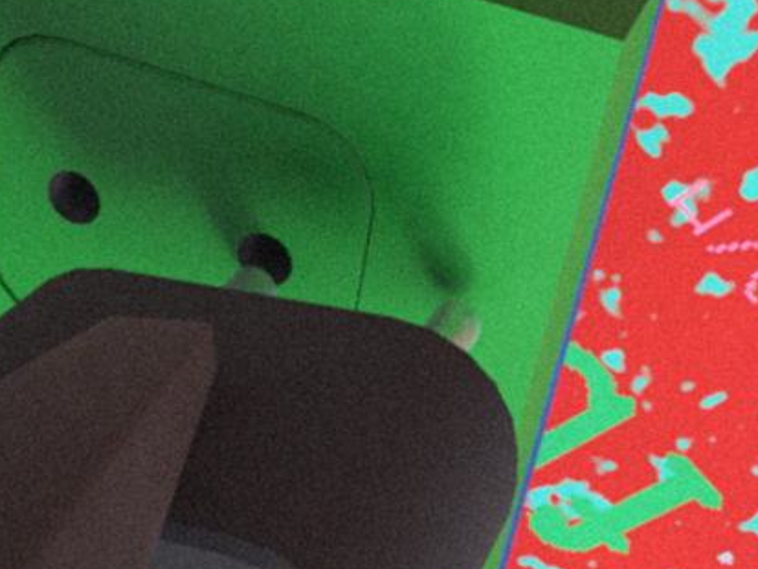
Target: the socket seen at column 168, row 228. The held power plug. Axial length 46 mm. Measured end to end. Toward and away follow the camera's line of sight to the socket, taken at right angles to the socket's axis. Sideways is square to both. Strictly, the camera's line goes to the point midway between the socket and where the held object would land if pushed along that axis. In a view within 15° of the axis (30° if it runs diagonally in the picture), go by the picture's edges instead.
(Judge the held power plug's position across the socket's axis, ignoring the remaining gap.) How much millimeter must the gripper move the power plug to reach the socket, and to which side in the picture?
16.5 mm to the left
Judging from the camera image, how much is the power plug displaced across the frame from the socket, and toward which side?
16.5 mm toward the right
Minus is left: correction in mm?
-16.5 mm
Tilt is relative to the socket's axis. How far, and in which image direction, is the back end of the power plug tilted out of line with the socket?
2° to the left
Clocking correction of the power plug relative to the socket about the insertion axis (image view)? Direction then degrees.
CW 11 deg
